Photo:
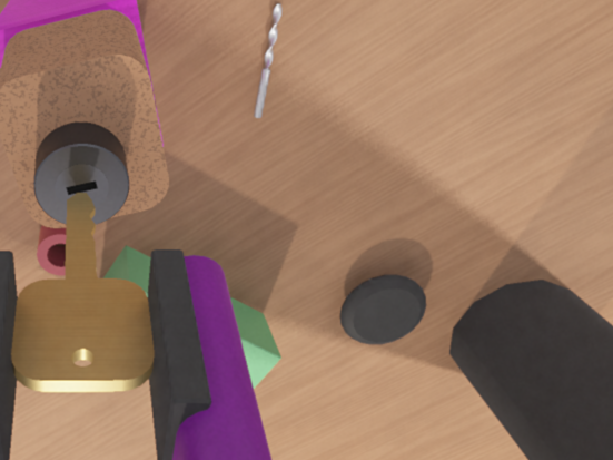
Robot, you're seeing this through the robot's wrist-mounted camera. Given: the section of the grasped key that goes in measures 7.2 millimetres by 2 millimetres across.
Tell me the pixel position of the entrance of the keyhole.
(81, 187)
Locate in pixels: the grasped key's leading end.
(81, 196)
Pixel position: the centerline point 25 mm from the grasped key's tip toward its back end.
(82, 264)
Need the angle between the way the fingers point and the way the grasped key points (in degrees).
0.0
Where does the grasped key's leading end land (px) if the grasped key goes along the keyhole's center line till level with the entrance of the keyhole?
(81, 192)
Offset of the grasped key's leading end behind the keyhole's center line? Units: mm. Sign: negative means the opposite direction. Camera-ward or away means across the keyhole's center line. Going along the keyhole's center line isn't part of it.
+1.4
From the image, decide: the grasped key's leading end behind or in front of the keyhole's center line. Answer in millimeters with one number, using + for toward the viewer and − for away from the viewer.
-1.4
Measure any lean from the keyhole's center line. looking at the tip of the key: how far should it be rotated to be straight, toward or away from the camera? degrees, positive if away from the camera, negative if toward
+3.9°
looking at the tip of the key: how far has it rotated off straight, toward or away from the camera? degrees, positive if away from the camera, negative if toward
-3.9°
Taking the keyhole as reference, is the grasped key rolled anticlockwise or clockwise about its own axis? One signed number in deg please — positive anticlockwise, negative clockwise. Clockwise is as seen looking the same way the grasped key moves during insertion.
-13.5
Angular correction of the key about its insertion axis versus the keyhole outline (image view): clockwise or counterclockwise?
counterclockwise
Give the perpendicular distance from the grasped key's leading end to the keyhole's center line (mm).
1.4
